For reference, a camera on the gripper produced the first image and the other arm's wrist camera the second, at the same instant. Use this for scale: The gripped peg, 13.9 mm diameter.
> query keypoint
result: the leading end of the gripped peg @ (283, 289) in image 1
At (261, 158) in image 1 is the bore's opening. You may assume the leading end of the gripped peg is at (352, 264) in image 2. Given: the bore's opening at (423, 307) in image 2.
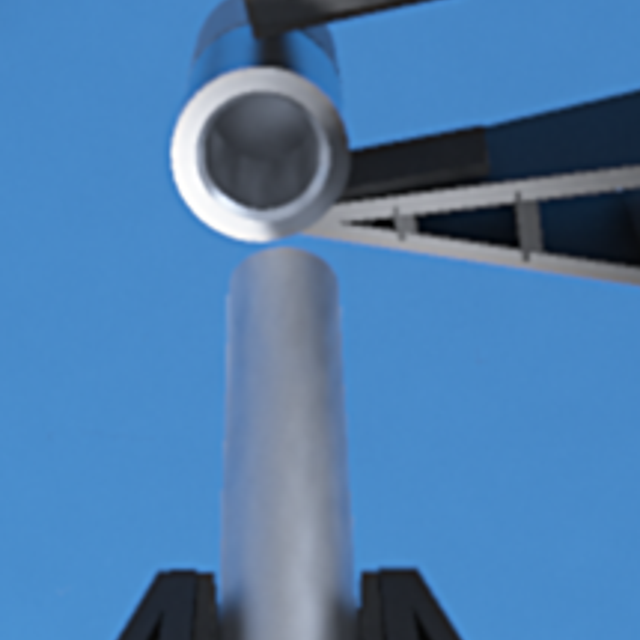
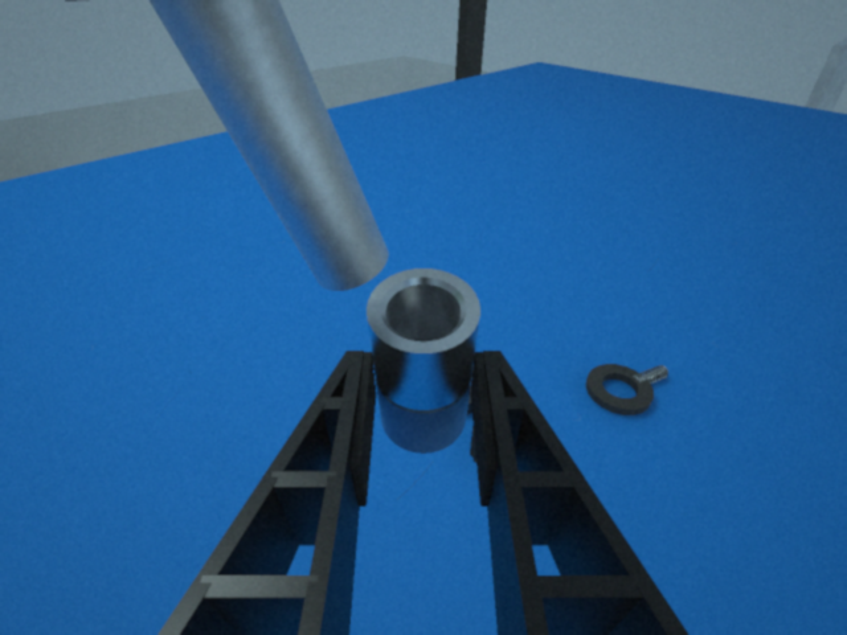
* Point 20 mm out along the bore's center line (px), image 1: (259, 222)
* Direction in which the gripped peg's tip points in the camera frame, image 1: [-0.01, -0.80, 0.60]
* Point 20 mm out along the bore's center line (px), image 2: (423, 228)
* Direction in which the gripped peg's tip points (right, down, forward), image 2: [0.28, 0.67, 0.69]
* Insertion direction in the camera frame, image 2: [0.00, 0.65, 0.76]
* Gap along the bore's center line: 11.6 mm
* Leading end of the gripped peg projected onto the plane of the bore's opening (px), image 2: (358, 306)
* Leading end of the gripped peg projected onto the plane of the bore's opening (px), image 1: (283, 249)

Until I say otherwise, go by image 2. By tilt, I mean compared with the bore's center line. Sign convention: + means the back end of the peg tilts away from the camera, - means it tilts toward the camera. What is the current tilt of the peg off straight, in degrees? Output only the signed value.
+5

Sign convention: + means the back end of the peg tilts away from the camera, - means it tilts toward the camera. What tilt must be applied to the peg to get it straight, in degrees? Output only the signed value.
-5

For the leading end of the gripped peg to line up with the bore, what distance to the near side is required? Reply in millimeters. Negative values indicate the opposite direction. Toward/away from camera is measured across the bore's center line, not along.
1.5

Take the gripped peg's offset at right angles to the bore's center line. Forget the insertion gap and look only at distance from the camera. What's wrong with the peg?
Too far from the camera.

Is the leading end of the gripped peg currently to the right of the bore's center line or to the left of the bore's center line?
Left

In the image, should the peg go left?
No
